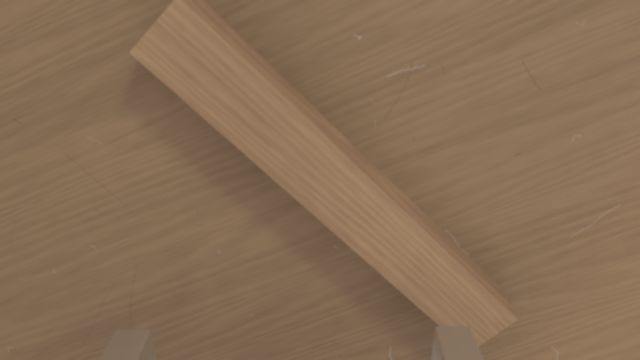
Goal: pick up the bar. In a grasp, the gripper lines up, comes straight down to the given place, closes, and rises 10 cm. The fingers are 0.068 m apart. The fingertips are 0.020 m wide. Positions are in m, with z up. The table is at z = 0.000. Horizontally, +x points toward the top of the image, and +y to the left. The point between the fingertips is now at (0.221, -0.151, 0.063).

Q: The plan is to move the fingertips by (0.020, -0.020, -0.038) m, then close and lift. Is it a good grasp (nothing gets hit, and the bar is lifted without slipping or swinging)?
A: No.

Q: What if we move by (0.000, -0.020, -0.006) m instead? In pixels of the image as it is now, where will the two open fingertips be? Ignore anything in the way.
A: (240, 343) and (505, 341)

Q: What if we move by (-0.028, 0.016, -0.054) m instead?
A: (162, 312) and (352, 310)

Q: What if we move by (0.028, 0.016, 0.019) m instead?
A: (27, 322) and (376, 318)

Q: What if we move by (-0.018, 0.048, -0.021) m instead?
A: (24, 353) and (251, 351)

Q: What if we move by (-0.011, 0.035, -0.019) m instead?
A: (60, 341) and (295, 339)
